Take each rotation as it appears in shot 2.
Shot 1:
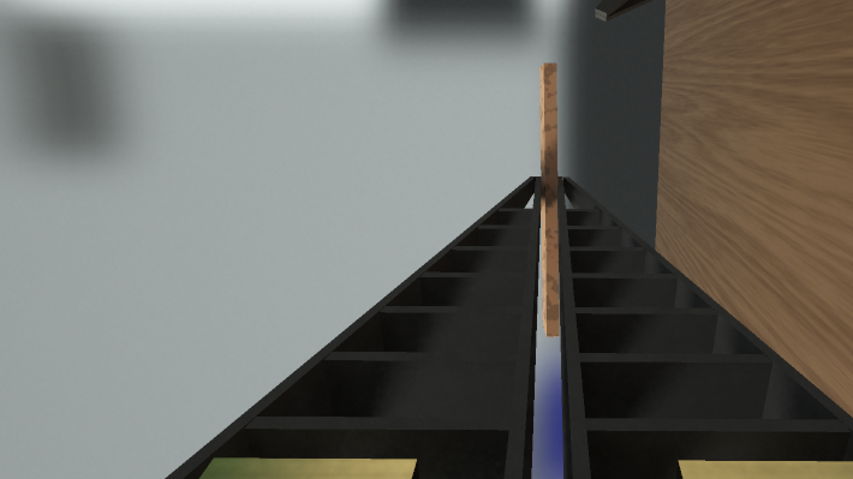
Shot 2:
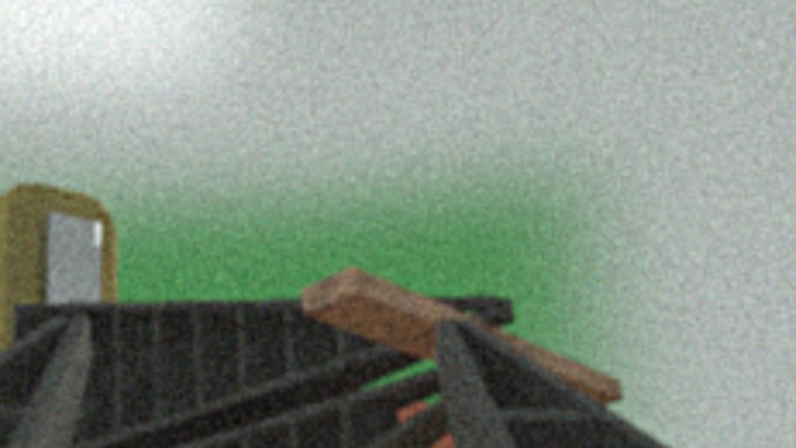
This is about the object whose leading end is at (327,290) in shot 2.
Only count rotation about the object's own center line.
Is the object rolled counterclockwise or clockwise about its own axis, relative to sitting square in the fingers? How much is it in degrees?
counterclockwise, 9°
